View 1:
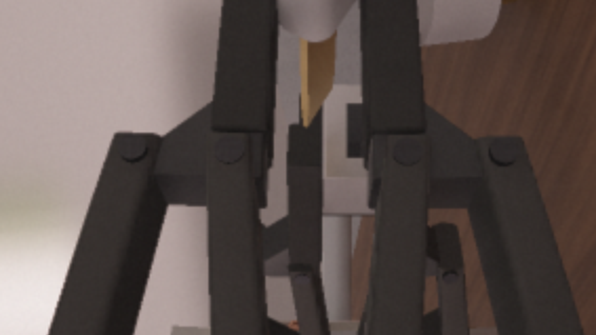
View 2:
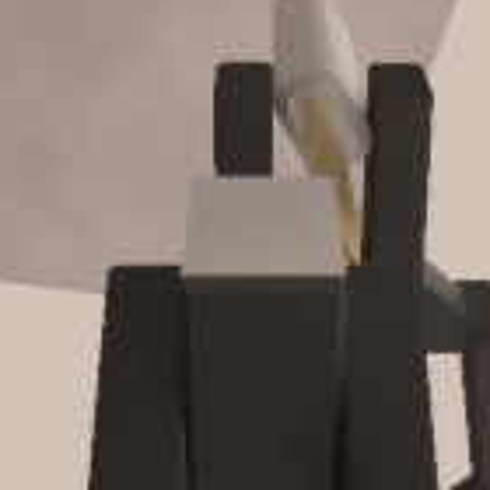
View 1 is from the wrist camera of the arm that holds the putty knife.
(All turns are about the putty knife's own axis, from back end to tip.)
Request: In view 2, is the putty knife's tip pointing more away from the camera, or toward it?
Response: toward
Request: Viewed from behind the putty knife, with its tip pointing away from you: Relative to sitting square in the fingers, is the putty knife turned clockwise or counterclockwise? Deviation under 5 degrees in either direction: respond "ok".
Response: clockwise
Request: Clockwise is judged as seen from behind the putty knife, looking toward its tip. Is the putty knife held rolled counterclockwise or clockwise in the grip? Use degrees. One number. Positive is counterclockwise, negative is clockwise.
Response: -29
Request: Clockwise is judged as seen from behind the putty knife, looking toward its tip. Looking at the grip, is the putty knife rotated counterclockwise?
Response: no
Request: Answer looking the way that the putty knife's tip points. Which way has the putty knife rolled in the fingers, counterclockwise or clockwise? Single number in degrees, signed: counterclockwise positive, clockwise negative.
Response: -29
